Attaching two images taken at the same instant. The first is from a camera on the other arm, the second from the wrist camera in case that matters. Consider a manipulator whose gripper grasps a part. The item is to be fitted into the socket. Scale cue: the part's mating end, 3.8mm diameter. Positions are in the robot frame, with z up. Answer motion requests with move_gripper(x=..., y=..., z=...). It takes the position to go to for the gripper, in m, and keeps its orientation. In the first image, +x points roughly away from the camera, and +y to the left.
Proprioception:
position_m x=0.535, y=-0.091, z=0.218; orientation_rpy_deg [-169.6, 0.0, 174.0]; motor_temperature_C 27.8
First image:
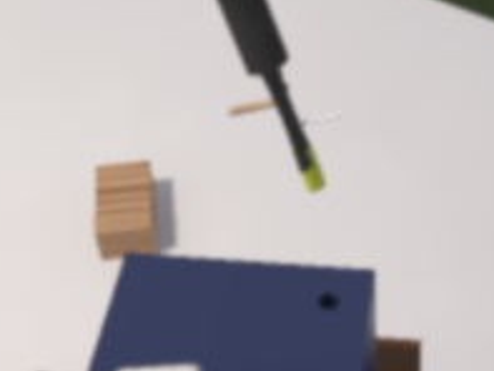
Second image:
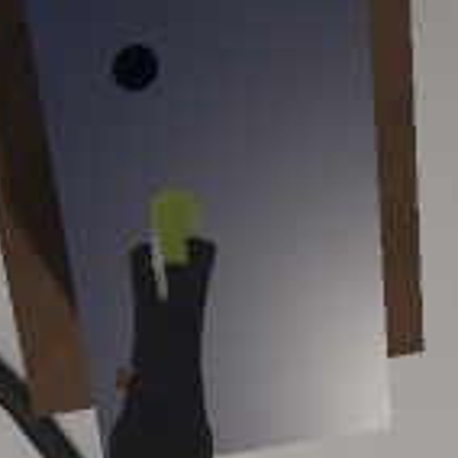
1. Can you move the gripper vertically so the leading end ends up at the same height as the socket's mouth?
move_gripper(x=0.535, y=-0.091, z=0.185)
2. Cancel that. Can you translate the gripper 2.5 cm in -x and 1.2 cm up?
move_gripper(x=0.510, y=-0.091, z=0.230)
